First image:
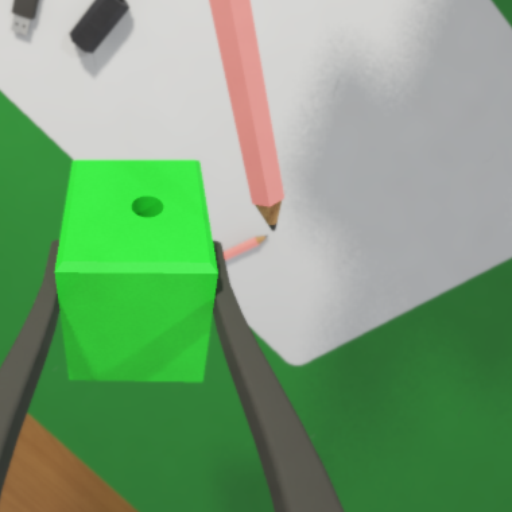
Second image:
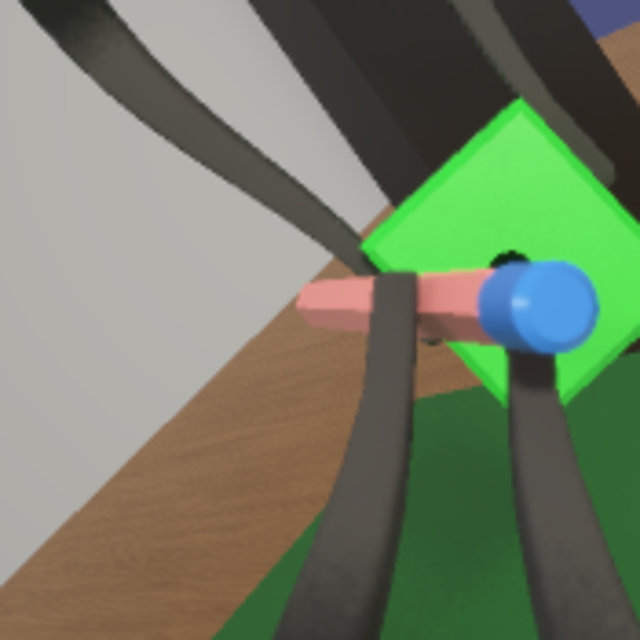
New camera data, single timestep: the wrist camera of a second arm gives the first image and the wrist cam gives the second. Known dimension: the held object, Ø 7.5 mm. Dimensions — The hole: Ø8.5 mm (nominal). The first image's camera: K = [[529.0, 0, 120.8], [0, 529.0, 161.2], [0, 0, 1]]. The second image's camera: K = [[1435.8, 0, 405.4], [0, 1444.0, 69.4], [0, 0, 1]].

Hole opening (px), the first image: [147, 206]
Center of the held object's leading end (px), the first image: [273, 230]
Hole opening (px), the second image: [511, 275]
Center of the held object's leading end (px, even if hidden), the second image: [308, 302]
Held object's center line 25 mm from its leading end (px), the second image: [337, 303]
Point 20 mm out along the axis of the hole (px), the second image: [515, 289]
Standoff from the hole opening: 11.3 mm
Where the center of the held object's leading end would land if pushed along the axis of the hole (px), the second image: [315, 294]
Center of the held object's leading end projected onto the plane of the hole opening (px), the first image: [265, 265]
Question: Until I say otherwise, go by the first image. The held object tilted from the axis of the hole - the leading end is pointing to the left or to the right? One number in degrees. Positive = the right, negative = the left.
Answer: 17
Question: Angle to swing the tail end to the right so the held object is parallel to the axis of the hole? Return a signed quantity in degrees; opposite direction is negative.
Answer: 17
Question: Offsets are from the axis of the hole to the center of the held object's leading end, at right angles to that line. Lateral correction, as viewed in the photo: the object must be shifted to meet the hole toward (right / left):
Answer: Left
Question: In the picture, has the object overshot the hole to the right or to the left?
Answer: It has overshot to the right.
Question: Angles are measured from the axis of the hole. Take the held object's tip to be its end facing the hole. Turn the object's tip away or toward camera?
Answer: away
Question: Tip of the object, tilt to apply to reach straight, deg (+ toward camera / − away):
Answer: -3°
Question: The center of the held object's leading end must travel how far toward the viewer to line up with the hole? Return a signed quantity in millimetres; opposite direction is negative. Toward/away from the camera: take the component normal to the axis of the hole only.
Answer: -15.2
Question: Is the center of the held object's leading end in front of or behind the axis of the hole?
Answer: In front
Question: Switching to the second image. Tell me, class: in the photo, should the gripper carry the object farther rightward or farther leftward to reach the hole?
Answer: It should carry it farther rightward.
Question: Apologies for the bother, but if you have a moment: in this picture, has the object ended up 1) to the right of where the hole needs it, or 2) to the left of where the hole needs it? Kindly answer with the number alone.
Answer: 2
